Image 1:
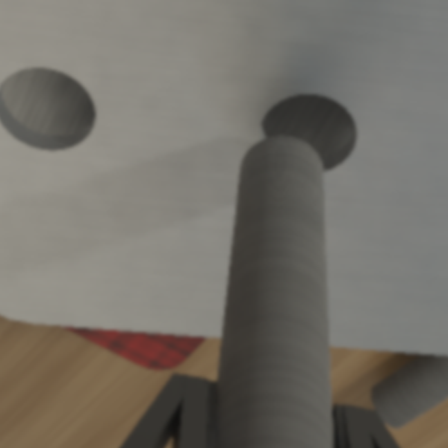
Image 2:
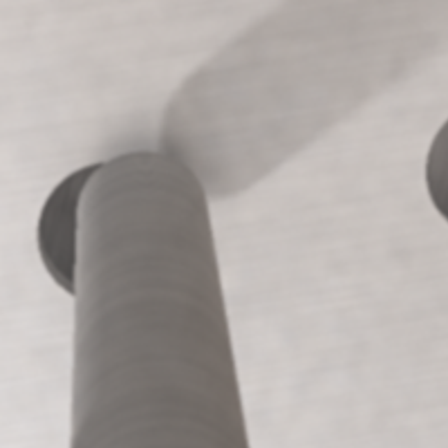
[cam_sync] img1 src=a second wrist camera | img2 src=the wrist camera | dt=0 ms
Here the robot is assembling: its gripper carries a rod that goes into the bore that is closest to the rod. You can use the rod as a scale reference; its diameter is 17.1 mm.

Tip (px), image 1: [281, 173]
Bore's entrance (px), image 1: [308, 135]
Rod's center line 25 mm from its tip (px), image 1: [279, 241]
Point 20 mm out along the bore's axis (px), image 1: [307, 194]
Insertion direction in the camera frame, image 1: [-0.01, -0.57, 0.82]
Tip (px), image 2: [142, 212]
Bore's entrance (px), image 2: [112, 234]
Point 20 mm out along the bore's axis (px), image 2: [109, 278]
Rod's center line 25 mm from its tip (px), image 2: [148, 292]
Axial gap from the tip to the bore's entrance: 8 mm
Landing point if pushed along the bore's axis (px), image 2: [142, 197]
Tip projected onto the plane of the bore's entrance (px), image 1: [282, 150]

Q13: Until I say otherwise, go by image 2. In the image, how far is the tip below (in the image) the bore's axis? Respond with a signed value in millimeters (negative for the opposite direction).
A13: -5

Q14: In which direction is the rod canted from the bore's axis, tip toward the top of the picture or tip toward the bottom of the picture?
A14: Up

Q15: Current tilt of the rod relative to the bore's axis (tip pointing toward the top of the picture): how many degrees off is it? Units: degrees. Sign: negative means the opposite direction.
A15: 7

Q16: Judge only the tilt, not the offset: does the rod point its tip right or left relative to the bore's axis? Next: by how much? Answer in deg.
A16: Left, 1 degree

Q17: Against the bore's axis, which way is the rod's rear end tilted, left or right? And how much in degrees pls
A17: Right, 1 degree

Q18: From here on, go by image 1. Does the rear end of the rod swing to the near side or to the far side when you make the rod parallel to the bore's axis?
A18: Far side

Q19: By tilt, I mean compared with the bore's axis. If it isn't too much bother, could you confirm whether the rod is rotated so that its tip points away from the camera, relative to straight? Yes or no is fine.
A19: Yes

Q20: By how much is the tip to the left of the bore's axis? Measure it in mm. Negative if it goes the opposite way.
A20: 5

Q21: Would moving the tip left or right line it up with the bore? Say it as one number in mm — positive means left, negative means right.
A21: -5
